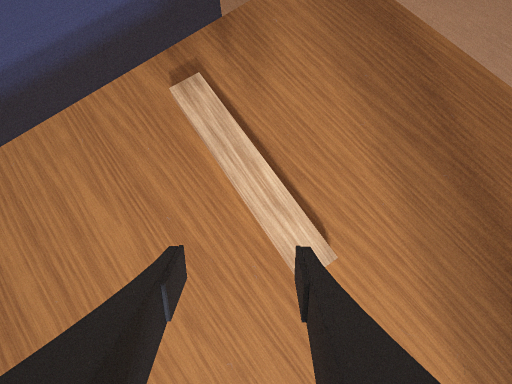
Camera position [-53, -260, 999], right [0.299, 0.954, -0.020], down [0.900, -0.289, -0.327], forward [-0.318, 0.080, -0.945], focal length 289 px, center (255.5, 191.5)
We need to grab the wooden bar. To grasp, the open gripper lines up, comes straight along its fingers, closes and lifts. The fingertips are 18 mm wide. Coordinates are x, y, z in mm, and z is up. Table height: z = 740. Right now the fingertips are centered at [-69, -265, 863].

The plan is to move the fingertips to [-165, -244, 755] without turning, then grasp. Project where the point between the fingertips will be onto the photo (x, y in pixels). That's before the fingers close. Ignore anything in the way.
[241, 164]

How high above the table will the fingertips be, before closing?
15 mm

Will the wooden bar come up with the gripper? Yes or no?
No

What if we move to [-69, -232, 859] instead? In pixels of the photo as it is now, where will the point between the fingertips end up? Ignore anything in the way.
[307, 241]

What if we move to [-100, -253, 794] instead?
[251, 224]

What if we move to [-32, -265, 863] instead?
[265, 348]

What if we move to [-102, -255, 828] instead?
[246, 209]

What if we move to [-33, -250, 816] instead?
[289, 321]

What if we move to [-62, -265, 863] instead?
[245, 277]
